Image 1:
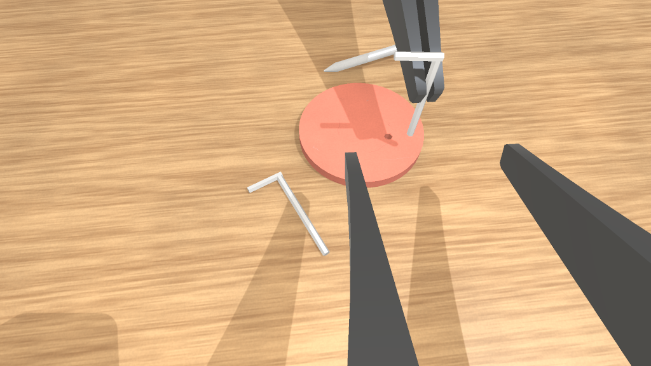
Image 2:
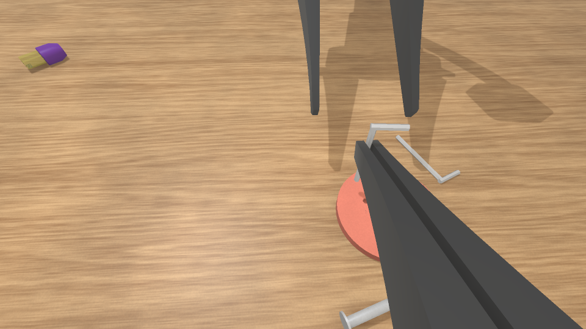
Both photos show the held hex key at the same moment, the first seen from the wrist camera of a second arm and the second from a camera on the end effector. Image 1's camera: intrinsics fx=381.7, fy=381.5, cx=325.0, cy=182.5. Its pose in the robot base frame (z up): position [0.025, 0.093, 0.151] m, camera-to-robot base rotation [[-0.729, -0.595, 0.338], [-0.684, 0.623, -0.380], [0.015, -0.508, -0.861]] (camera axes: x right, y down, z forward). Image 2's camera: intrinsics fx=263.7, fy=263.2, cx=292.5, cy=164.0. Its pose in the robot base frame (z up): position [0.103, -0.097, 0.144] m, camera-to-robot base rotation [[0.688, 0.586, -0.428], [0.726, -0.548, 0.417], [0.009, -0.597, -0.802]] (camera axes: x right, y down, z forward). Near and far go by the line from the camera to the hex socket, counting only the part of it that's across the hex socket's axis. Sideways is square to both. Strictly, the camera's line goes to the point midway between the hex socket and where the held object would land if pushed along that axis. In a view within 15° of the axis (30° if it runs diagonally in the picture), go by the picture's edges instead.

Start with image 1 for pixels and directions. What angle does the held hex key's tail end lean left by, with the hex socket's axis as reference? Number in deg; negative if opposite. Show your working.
Tip at (410, 134)
30 mm back along its center line: (427, 85)
If it were straight, that would be at (426, 85)
The difference has a component of 1.5 px right
At about 2.69 px/mm, that's 1.5 / 2.69 = 0.6 mm
Its tail end leans asin(0.6 / 30) = 1° that way, so its tip points left
=> -1
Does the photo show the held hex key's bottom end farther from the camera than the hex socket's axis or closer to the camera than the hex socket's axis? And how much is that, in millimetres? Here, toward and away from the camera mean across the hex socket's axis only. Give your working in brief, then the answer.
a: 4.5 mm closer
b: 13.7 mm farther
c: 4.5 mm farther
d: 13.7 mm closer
Image 1: tip at (410, 134), hex socket at (388, 136)
Image 2: tip at (356, 179), hex socket at (366, 200)
Let g be the gap along the axis, d the offset away from image 1's camera, and s the offset to the right in image 1
s ≈ 9.2 mm
In image 1 it looks 3.1 mm out along the axis: 0.63 g + 0.78 d - 0.03 s = 3.1
In image 2 it looks 8.5 mm out along the axis: 0.54 g - 0.83 d - 0.13 s = 8.5
Solving: g = 11.0 mm, d = -4.5 mm
=> a
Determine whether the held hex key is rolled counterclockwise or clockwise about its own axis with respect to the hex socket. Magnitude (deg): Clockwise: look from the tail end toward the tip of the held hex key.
Unclear from this view: somewhere between 15° clockwise and 30° counterclockwise. A closer look or another angle would help.
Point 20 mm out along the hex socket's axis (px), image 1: (395, 107)
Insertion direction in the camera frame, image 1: [-0.01, 0.51, 0.86]
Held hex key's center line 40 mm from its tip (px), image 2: (372, 132)
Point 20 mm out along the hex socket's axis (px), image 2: (374, 182)
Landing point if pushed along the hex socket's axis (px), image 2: (352, 189)
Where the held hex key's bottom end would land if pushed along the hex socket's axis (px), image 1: (405, 148)
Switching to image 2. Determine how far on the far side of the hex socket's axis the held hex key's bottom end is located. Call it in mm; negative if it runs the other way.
+3.6
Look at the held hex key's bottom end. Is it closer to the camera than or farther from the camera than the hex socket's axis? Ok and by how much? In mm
Farther, 3.6 mm
